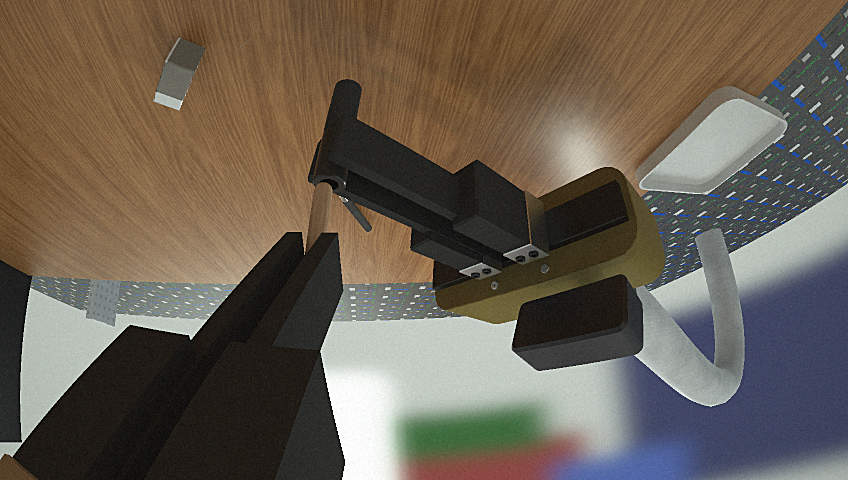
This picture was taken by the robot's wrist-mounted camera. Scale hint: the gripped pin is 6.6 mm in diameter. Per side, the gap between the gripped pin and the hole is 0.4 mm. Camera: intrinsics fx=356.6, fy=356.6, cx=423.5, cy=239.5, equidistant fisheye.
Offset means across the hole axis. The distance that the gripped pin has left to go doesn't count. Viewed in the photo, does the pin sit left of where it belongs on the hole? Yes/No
Yes

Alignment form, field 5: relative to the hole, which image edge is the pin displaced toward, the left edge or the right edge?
Left edge

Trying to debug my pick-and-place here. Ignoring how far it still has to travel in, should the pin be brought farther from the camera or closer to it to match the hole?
Farther
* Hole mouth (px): [328, 184]
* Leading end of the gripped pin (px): [324, 183]
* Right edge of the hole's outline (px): [338, 186]
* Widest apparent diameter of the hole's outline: 20 px
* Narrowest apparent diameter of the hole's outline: 11 px
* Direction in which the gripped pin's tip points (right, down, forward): [0.00, -0.92, 0.39]
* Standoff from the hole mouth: 2.8 mm
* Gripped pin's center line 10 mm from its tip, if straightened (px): [320, 208]
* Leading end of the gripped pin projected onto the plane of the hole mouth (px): [325, 177]
